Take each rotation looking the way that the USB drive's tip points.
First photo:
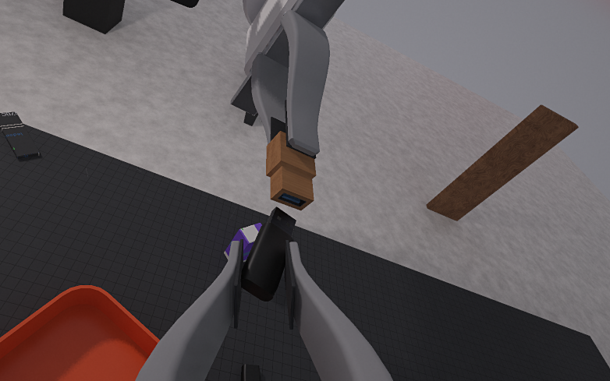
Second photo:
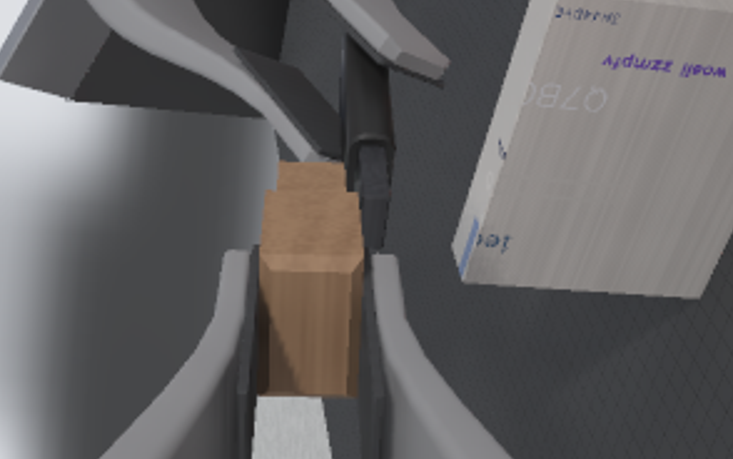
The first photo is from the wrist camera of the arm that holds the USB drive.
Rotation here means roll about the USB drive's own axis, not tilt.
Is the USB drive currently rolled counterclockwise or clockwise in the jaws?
clockwise
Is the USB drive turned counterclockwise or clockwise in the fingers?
clockwise
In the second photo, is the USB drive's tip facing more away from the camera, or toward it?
toward
